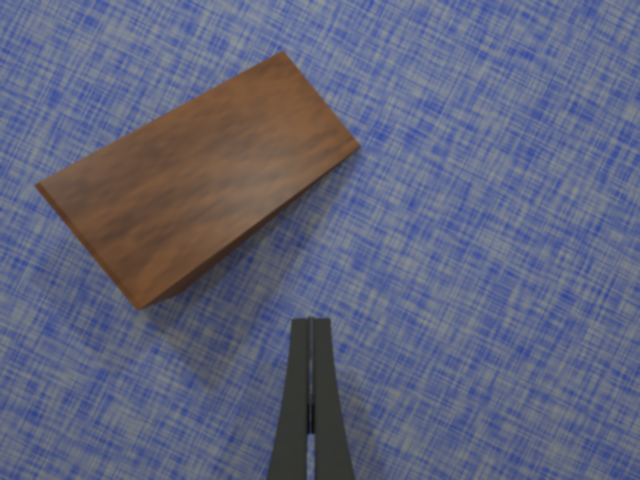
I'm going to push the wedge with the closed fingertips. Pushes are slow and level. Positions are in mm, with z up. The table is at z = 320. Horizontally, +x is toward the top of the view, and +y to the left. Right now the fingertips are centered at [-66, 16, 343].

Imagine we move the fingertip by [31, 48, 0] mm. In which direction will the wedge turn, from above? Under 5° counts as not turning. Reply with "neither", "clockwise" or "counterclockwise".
clockwise

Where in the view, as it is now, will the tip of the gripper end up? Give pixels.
[176, 246]

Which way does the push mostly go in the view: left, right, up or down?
left

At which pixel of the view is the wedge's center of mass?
[196, 190]
